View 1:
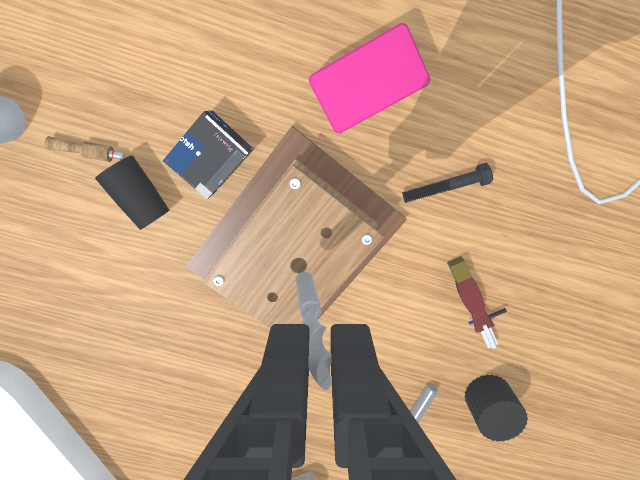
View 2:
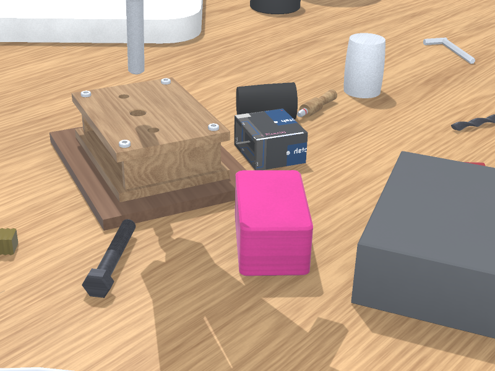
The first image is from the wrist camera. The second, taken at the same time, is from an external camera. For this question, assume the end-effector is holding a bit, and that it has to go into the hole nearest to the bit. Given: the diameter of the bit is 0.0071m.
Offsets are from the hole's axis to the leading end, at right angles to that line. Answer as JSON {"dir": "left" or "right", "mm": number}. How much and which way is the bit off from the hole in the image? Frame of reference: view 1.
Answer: {"dir": "right", "mm": 3.1}
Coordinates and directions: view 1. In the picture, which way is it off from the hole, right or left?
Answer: right
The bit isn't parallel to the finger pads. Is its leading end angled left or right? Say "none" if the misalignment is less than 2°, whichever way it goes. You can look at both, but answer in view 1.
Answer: left
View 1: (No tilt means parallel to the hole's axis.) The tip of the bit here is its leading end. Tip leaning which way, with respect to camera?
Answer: Away from the camera.
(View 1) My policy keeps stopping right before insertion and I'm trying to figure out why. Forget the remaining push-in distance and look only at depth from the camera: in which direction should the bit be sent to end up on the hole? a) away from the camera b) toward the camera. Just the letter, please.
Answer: a
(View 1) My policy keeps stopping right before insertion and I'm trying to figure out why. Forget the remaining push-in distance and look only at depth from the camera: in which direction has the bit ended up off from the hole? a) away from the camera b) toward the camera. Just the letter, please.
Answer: b
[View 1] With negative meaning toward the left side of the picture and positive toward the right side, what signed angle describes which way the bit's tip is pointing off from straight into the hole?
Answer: -5°
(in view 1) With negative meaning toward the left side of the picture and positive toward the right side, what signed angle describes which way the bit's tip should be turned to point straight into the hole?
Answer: +5°
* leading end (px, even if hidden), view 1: (304, 279)
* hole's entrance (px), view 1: (298, 265)
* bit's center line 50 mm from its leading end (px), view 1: (314, 331)
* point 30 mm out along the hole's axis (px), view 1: (295, 294)
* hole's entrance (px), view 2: (137, 112)
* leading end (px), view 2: (136, 71)
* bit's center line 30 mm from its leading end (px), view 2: (134, 6)
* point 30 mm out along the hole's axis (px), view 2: (134, 49)
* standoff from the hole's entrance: 21.5 mm
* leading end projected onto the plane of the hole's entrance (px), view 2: (138, 116)
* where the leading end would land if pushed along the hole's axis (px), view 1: (306, 260)
